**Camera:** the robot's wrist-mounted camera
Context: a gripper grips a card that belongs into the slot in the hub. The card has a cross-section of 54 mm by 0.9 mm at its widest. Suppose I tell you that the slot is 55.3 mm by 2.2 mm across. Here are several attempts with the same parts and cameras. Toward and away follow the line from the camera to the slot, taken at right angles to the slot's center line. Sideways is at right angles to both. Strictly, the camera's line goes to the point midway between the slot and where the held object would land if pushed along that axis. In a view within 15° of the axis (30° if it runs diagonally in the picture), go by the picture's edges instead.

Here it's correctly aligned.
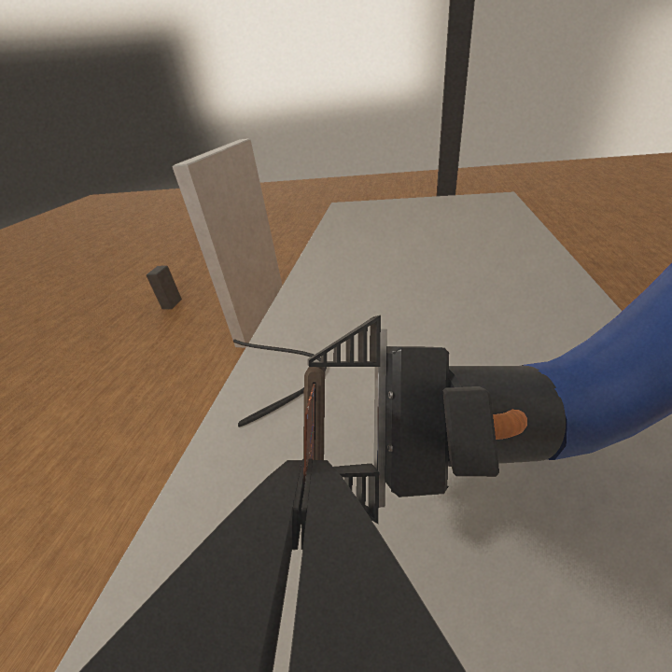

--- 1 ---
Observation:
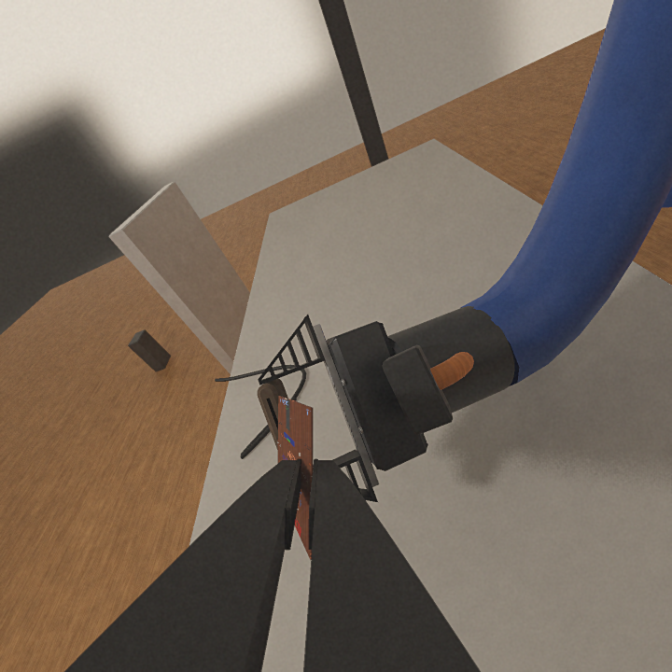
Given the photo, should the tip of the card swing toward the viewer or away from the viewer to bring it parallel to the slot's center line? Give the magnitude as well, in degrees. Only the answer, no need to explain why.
toward, 12°
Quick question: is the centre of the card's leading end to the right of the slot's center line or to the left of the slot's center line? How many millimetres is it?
left, 2 mm
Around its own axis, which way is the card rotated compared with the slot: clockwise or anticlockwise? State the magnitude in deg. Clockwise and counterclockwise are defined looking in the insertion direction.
clockwise, 21°
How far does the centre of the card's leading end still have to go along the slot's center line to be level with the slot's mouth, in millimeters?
13 mm

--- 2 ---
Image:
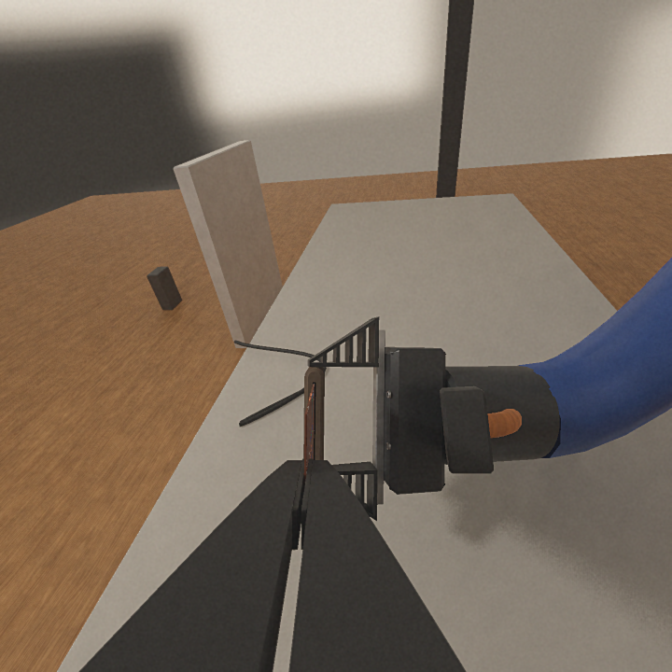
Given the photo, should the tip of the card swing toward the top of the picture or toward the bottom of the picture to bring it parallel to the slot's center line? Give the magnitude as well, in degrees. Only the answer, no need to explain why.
0°
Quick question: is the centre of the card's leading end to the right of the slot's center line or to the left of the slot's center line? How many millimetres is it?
0 mm
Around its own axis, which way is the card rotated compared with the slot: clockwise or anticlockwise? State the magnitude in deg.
0°
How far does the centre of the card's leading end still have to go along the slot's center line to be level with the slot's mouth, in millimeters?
Hard to tell when looking along the axis: about 0 to 13 mm. A side view would help.

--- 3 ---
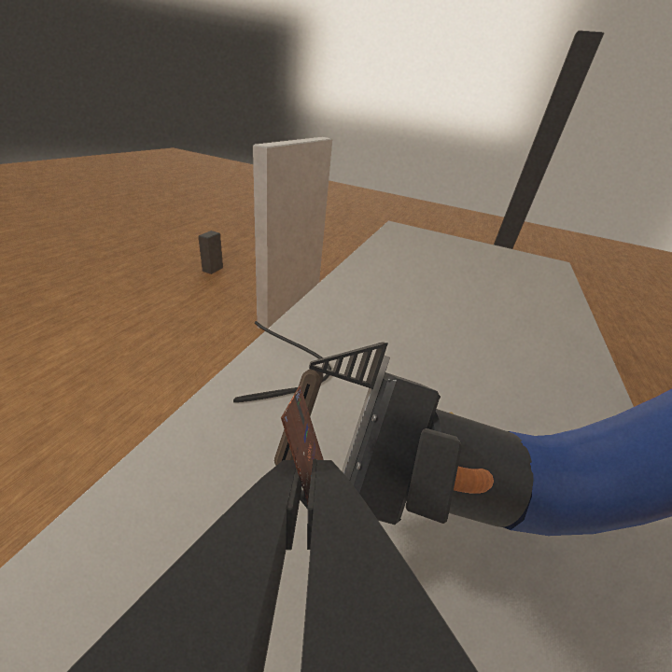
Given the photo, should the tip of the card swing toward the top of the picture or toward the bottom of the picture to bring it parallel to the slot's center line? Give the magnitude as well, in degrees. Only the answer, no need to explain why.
down, 1°
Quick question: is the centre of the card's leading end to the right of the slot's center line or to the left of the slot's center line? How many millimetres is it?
right, 13 mm
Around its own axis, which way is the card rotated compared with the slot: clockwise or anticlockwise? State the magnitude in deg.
anticlockwise, 36°
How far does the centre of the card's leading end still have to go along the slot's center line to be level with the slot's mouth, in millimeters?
Hard to tell when looking along the axis: about 0 to 23 mm. A side view would help.

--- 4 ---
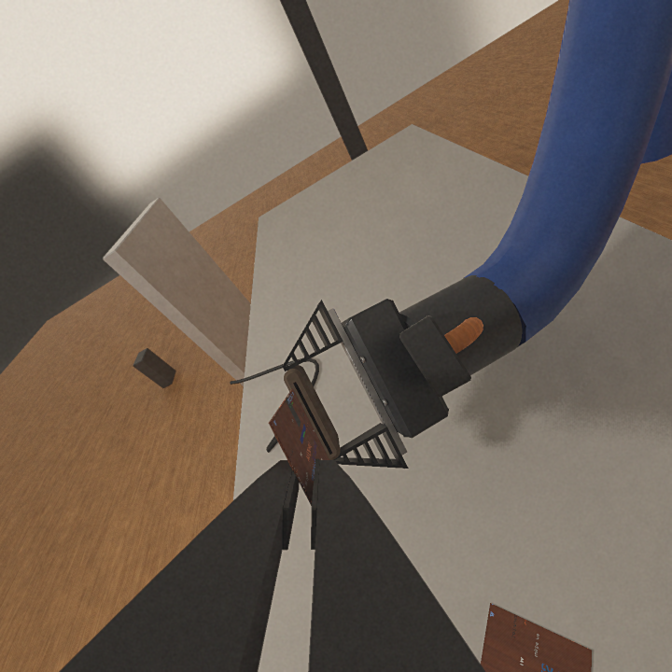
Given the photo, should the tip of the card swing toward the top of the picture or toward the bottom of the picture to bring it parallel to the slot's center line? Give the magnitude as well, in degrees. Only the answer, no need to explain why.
0°
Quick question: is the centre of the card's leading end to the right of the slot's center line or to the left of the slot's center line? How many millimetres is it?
right, 1 mm
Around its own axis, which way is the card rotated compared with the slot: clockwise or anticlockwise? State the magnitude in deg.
0°
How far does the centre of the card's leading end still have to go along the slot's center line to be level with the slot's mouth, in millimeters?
Hard to tell when looking along the axis: about 5 to 30 mm. A side view would help.

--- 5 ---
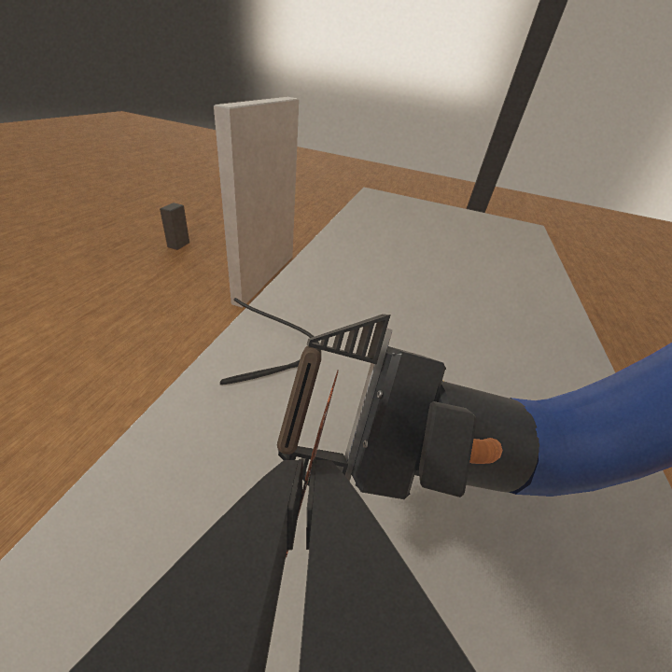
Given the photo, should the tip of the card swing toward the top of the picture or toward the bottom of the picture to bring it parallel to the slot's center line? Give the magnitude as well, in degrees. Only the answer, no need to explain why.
down, 5°
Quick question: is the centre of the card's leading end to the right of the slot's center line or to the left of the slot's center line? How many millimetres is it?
right, 18 mm
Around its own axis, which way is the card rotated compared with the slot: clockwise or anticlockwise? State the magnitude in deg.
anticlockwise, 1°
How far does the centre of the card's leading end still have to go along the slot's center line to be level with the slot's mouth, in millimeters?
Hard to tell when looking along the axis: about 0 to 11 mm. A side view would help.

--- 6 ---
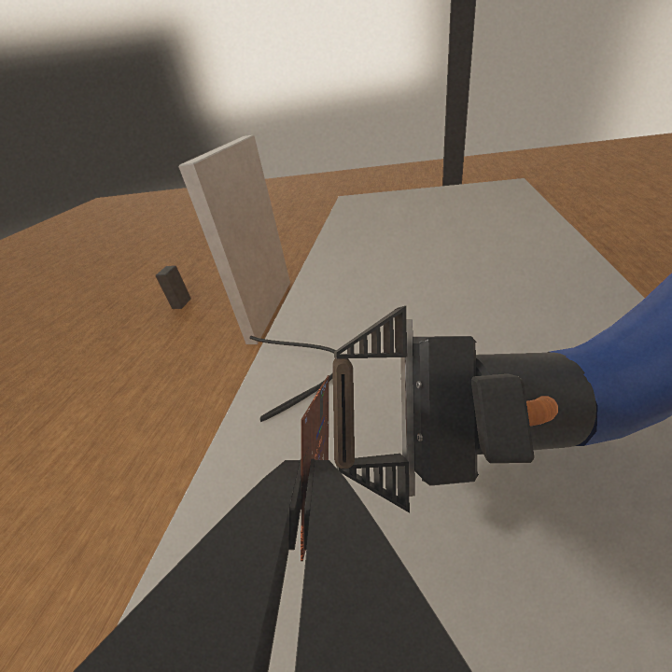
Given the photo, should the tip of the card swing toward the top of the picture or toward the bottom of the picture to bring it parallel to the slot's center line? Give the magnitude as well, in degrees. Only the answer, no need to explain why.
down, 4°
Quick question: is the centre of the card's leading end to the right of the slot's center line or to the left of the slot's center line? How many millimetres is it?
left, 10 mm
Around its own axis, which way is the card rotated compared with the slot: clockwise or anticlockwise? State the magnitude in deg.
clockwise, 2°
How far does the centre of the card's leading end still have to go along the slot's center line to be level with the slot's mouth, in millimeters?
Hard to tell when looking along the axis: about 0 to 10 mm. A side view would help.

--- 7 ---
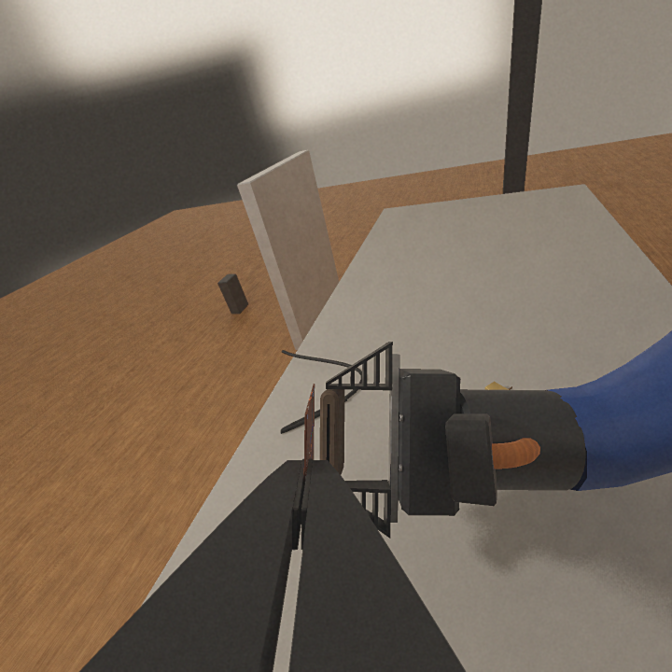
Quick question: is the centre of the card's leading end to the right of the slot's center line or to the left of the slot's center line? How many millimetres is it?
left, 5 mm
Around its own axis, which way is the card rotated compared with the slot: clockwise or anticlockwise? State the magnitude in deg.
0°
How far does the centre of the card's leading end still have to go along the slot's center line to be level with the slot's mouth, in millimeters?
25 mm
